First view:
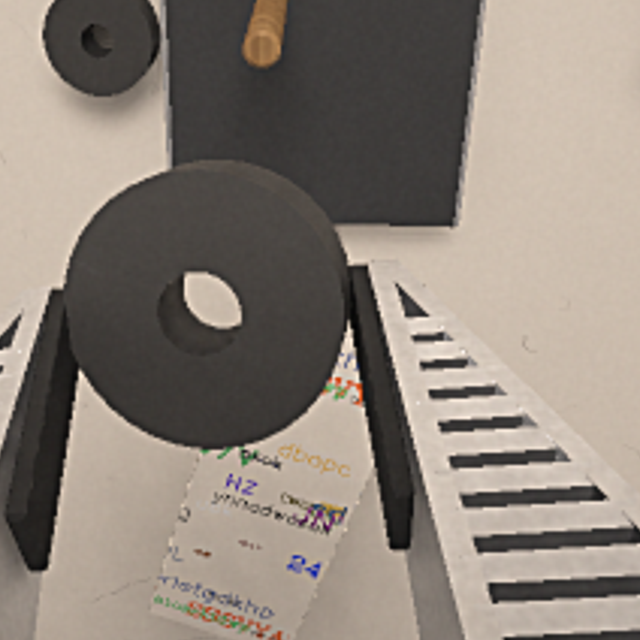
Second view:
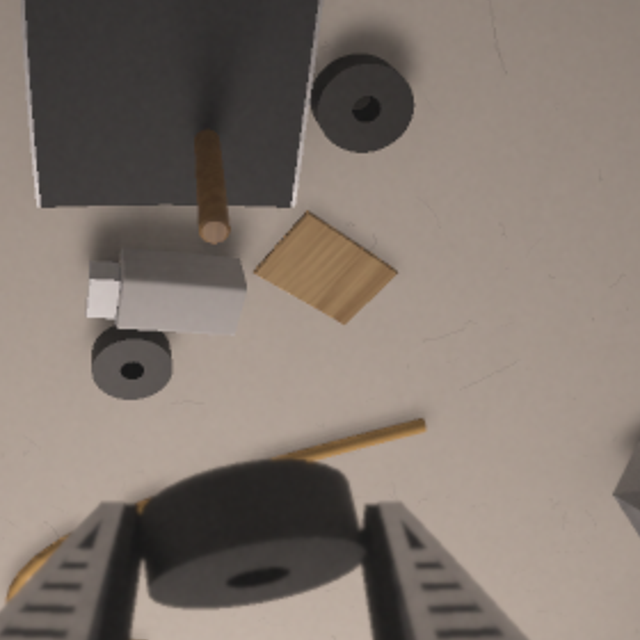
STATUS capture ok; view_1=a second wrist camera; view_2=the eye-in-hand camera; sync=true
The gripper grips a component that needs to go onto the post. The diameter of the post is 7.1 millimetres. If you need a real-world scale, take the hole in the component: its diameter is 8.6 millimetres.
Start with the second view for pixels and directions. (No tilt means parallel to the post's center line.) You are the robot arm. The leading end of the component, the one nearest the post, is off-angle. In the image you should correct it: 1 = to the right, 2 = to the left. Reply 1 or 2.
1
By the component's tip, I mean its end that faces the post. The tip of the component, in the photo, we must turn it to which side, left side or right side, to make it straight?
right
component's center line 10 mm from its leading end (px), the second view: (257, 576)
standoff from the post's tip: 81 mm
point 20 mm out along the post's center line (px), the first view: (254, 80)
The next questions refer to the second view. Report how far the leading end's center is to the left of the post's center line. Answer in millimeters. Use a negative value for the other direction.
-1
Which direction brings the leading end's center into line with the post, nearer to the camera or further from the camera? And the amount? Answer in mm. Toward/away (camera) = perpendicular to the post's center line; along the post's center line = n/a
further, 6 mm
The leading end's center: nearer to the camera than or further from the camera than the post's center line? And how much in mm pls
nearer, 6 mm
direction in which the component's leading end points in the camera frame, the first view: [0.23, -0.22, 0.95]
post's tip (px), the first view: (261, 50)
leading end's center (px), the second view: (244, 506)
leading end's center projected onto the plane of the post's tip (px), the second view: (215, 207)
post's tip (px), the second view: (214, 231)
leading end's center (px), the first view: (221, 290)
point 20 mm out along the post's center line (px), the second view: (219, 281)
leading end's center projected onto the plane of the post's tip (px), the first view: (261, 83)
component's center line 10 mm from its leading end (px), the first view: (199, 314)
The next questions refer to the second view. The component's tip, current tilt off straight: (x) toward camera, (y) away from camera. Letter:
x
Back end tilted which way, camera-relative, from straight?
Away from the camera.
